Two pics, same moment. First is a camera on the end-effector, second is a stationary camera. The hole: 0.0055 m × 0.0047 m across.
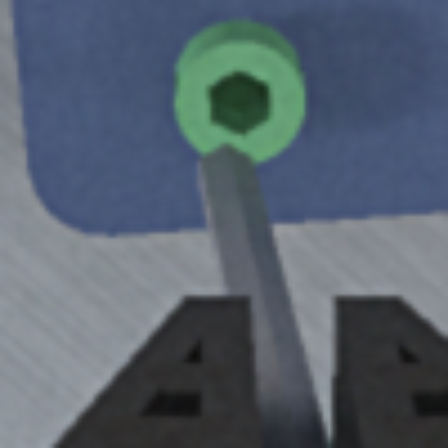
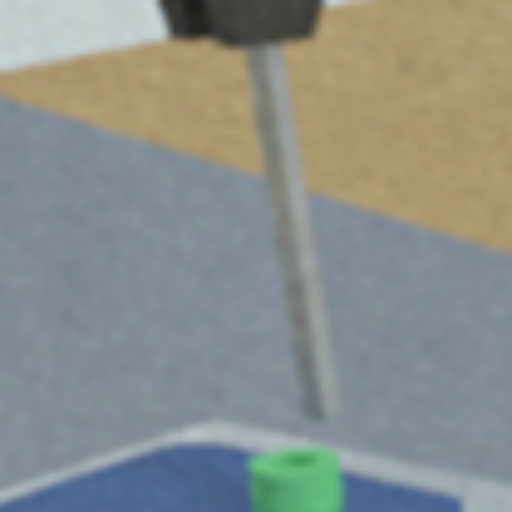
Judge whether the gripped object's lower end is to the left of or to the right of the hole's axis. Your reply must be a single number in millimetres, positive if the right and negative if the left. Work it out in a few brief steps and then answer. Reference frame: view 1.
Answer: Tip at [225, 170], hole at [240, 103]
Gap along the axis ≈ 4.5 mm
Pushed straight in, it lands at [225, 149]
Its miss has a component of 17.3 px to the left
Scale that way ≈ 12.96 px/mm
Offset = 17.3 / 12.96 = 1.3 mm
Answer: -1.3
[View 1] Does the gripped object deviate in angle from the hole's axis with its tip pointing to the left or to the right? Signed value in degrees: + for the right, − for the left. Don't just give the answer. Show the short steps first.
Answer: Tip at [225, 170]
30 mm back along its center line: [261, 326]
If it were straight, that would be at [231, 342]
The difference has a component of 30.7 px to the right
At about 15.94 px/mm, that's 30.7 / 15.94 = 1.9 mm
Its tail end leans asin(1.9 / 30) = 4° that way, so its tip points to the left
Answer: -4
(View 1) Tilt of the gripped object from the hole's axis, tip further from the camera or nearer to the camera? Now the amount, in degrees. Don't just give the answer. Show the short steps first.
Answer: If it were straight, the gripped object would be seen about 21° from end-on
It's seen about 20° from end-on
Its tail end leans 21 - 20 = 1° nearer to the camera, so its tip points further from the camera
Answer: further, 1°
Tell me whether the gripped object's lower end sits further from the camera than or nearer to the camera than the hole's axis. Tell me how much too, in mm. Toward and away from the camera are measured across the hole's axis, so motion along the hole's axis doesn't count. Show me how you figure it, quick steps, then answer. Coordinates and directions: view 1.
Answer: View 1: tip at [225, 170], hole at [240, 103]
View 2: tip at [323, 415], hole at [293, 460]
Let g be the gap along the axis, d the offset away from view 1's camera, and s the offset to the right in view 1
s ≈ -1.3 mm
In view 1 it looks 4.9 mm out along the axis: 0.33 g + 0.94 d + 0.01 s = 4.9
In view 2 it looks 4.6 mm out along the axis: 0.96 g + 0.18 d + 0.22 s = 4.6
Solving: g = 4.4 mm, d = 3.7 mm
Answer: further, 3.7 mm
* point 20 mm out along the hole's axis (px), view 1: [245, 200]
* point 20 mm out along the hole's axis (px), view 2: [276, 285]
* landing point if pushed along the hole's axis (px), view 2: [326, 453]
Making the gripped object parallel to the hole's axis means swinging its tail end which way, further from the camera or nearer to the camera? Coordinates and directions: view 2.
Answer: nearer
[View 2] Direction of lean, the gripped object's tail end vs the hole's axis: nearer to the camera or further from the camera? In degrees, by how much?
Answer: further, 2°
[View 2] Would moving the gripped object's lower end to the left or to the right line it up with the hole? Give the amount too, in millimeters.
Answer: left, 3.7 mm
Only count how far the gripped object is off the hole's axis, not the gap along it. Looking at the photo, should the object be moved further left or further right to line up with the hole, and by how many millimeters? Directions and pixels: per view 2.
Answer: Further left, 3.7 mm
